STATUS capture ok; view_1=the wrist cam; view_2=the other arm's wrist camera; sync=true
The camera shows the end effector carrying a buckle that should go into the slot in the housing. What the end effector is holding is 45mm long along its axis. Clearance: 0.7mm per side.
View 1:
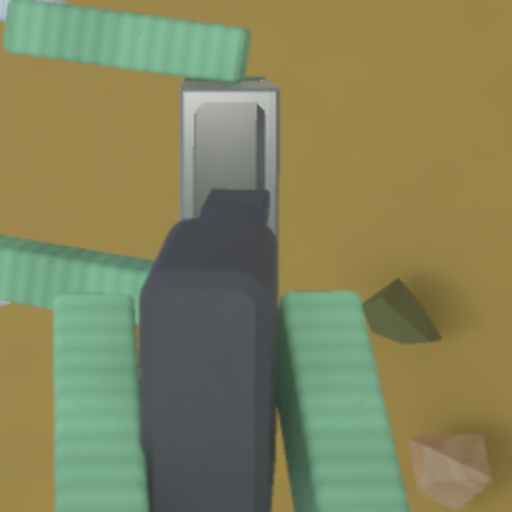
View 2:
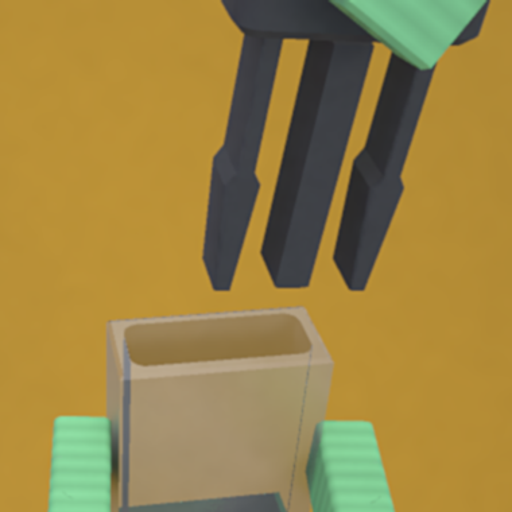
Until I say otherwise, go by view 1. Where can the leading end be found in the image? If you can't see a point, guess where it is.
(239, 267)
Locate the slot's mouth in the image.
(229, 193)
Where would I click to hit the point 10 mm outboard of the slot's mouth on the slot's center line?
(231, 205)
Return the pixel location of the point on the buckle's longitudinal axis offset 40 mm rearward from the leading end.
(208, 404)
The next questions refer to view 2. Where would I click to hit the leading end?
(282, 273)
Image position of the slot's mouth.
(217, 338)
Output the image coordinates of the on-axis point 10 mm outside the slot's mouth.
(223, 255)
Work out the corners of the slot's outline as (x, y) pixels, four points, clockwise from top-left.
(121, 325), (295, 312), (316, 352), (132, 367)
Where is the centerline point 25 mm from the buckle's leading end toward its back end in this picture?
(342, 36)
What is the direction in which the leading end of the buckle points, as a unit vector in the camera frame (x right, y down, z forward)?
[-0.10, 0.78, 0.62]
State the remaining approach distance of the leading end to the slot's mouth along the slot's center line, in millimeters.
6.8 mm
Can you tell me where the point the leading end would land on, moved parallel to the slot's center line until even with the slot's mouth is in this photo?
(276, 328)
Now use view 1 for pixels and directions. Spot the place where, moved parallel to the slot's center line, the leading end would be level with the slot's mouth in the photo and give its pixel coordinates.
(238, 256)
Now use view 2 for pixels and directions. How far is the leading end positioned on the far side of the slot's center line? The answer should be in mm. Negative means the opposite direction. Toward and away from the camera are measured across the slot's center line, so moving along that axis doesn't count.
+2.9
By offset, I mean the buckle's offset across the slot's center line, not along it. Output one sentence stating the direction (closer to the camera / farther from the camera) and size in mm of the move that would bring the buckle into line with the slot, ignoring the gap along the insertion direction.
Move it 2.9 mm closer to the camera.
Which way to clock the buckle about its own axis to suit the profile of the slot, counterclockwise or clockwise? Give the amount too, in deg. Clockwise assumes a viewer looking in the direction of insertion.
0 degrees
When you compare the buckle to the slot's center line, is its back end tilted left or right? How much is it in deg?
Right, 6 degrees
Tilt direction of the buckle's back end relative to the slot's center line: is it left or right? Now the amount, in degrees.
Right, 6 degrees
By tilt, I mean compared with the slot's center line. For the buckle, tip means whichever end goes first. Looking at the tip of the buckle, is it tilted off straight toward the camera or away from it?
Away
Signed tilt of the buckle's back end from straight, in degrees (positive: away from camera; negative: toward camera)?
-3°
